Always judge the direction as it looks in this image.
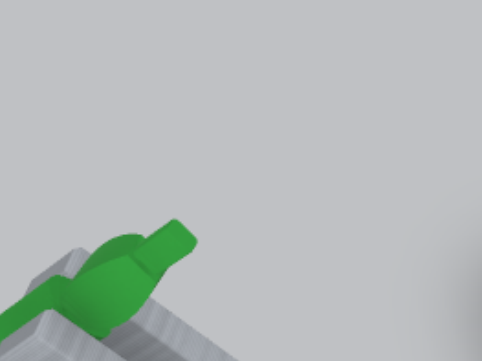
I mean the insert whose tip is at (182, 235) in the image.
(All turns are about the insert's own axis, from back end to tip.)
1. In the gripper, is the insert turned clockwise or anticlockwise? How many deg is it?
10° clockwise
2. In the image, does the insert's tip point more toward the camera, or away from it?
toward
